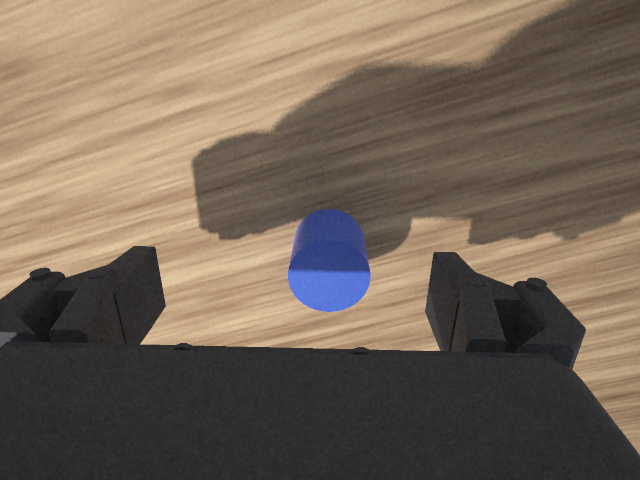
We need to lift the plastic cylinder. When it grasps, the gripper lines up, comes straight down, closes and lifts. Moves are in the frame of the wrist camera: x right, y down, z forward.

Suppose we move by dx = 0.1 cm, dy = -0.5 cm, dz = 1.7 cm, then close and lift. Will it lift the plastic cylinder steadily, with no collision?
Yes.

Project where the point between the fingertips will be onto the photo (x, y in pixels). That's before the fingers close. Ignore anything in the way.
(299, 262)

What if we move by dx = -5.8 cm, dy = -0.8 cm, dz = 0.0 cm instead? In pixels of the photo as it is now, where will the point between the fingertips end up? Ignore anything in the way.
(112, 256)

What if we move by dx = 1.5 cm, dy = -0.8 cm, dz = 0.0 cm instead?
(340, 254)
